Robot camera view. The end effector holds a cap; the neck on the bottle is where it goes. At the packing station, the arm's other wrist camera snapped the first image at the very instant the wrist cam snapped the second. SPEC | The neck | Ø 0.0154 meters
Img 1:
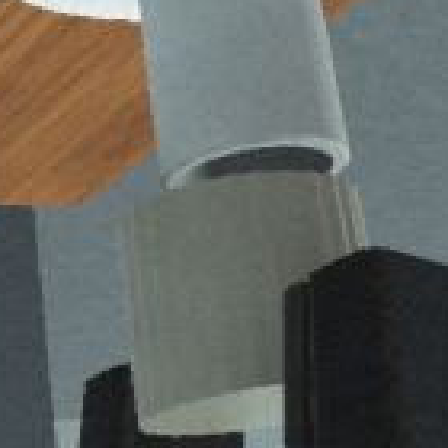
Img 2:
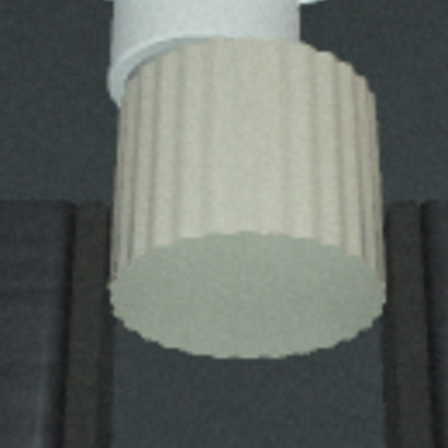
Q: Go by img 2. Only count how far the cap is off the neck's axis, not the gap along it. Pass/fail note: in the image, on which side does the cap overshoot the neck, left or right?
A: Right
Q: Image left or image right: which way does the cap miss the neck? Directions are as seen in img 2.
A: Image right
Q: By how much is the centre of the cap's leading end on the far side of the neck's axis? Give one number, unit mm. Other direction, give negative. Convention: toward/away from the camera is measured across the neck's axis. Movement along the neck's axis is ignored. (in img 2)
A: -0.1
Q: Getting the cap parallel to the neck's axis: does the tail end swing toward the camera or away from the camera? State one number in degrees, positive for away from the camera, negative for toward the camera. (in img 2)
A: 0
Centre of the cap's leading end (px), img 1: [236, 212]
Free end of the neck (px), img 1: [256, 174]
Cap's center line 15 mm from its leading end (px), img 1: [264, 394]
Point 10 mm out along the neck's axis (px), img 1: [276, 294]
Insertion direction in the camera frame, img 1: [-0.15, -0.92, 0.37]
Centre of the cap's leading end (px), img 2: [247, 112]
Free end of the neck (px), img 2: [204, 90]
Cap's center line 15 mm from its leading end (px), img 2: [247, 285]
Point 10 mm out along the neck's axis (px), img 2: [202, 200]
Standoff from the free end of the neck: 2.1 mm
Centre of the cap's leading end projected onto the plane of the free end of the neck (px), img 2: [247, 90]
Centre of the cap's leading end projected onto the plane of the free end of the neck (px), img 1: [233, 188]
